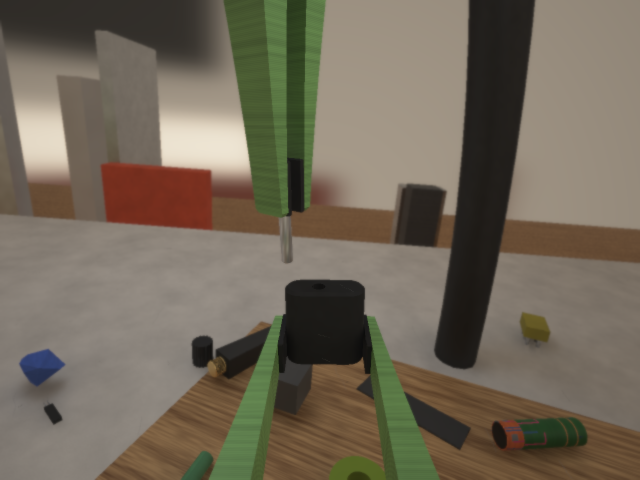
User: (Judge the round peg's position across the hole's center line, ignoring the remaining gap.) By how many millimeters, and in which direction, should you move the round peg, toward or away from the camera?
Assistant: 11.3 mm toward the camera
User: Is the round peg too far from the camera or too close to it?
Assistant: Too far from the camera, by 11.3 mm.
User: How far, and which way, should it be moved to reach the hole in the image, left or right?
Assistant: 13.7 mm right
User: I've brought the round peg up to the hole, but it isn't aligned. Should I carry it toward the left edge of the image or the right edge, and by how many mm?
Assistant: The right edge, 13.7 mm
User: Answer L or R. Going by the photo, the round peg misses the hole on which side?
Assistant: L
